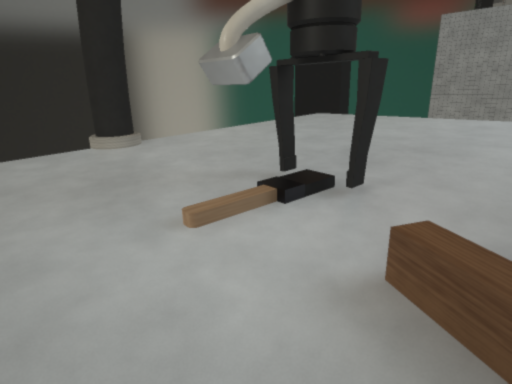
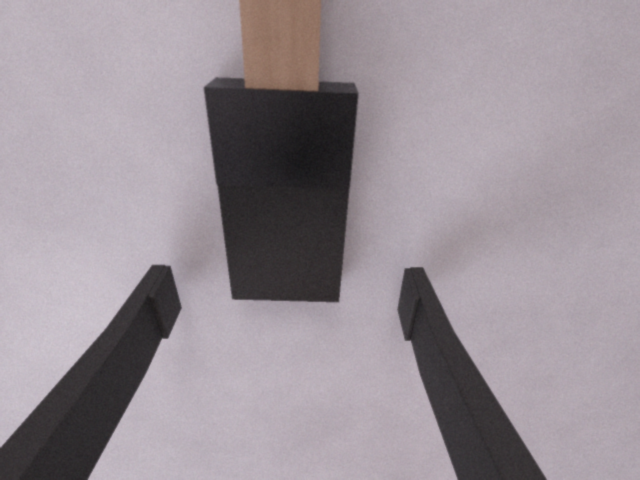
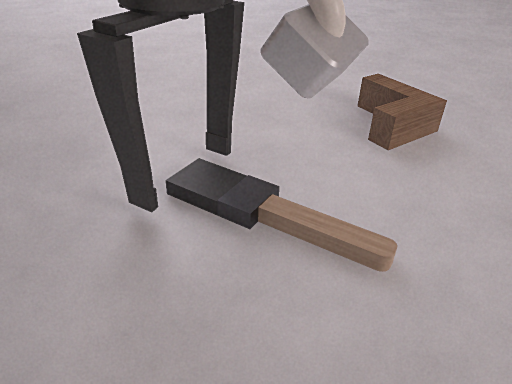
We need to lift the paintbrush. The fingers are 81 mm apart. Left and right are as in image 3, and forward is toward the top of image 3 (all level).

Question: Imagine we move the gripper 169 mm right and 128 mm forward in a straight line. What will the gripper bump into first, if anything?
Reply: The paintbrush
